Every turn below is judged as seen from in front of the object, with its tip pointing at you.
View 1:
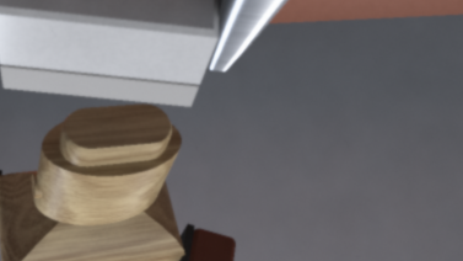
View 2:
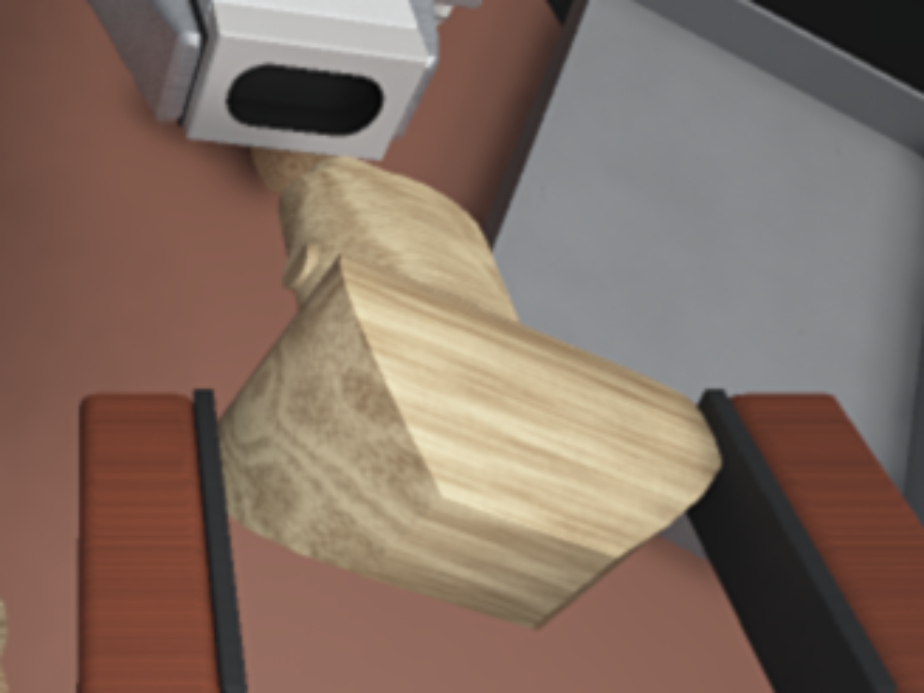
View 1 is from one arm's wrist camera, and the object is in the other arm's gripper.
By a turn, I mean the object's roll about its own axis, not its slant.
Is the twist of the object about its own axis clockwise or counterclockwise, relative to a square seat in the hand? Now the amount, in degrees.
25° counterclockwise

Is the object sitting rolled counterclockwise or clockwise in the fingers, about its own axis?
counterclockwise
